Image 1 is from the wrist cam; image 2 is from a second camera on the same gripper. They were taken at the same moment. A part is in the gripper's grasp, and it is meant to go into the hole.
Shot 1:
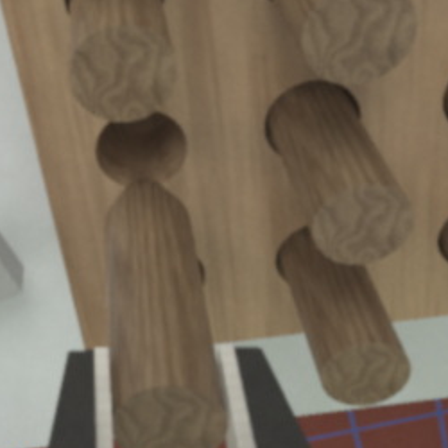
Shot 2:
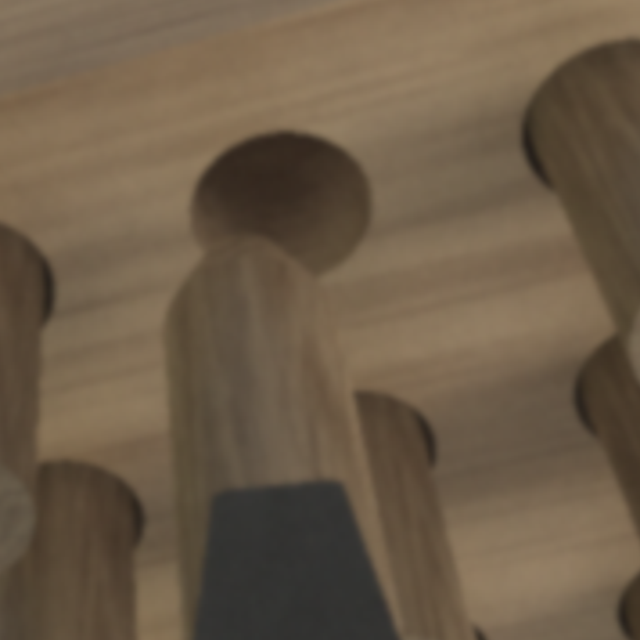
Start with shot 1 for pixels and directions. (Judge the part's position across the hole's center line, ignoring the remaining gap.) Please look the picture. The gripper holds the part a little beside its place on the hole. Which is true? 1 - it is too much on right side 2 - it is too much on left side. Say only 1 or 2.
2

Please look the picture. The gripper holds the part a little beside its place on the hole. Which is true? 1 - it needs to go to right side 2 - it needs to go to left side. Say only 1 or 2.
1

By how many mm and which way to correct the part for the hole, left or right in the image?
0.6 mm right

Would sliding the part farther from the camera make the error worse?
Yes

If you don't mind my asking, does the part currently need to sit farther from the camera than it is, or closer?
closer
